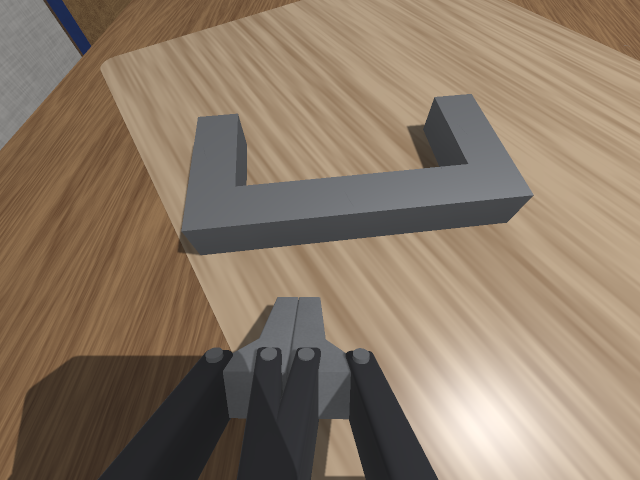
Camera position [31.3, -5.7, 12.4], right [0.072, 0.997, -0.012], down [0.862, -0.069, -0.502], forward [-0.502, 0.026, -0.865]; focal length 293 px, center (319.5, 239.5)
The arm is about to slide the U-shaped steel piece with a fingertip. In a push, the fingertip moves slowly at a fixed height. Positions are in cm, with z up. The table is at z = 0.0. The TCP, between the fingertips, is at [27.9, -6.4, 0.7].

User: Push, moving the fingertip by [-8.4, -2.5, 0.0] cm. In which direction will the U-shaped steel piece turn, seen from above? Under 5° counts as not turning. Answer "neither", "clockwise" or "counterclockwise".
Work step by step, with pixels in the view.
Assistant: The push goes from [299, 315] to [247, 166].
In the view, it goes mostly up.
The center of mass is at [350, 184]. Projected to the push's height, it's at [350, 189].
The push's line passes left of the center of mass.
Pushing up, left of the center of mass, turns it clockwise.
Answer: clockwise
